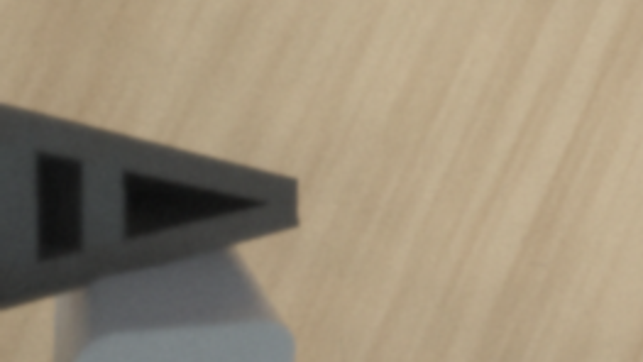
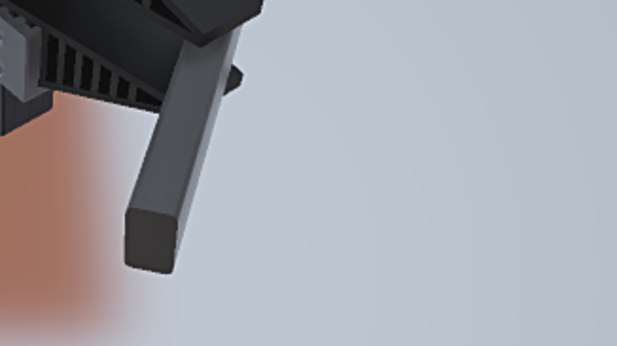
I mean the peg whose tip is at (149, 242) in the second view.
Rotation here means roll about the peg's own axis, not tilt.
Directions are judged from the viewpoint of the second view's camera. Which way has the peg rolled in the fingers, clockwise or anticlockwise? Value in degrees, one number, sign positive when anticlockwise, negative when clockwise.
5

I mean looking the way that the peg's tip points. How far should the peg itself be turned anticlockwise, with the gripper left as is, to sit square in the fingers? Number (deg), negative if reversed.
5

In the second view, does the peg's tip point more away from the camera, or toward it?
Toward

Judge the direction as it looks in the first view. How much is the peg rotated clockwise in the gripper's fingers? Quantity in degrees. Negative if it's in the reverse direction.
5

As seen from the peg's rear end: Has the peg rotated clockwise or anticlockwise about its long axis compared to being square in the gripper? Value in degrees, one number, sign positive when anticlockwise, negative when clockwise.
-5

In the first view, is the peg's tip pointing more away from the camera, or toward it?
Away
